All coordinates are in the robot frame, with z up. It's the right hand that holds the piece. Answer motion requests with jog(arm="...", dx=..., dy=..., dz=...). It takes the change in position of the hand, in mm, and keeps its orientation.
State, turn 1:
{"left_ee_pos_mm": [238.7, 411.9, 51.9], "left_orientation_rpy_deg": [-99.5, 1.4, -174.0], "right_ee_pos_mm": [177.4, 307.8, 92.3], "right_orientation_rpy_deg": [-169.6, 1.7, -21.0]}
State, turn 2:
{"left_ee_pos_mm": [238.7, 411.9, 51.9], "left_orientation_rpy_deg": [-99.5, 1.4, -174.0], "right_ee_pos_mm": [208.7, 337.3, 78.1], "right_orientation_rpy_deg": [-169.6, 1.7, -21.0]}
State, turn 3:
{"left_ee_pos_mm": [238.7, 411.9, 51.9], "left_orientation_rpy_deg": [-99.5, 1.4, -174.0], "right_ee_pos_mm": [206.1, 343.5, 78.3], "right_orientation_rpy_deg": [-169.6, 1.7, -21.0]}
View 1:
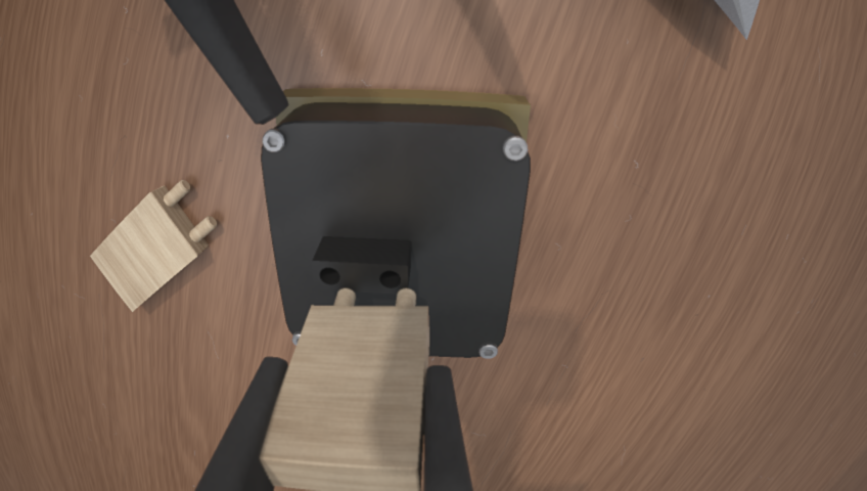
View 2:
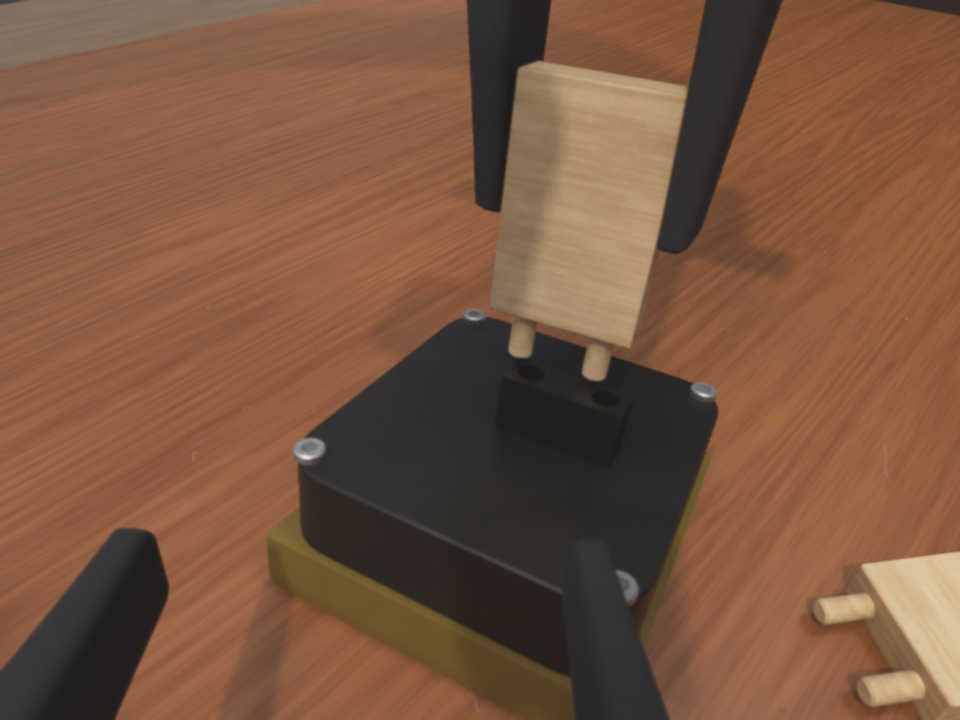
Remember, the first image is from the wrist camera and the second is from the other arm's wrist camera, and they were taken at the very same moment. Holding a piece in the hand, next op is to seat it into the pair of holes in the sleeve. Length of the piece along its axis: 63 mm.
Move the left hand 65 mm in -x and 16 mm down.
jog(arm="left", dx=-65.0, dy=0.0, dz=-16.0)
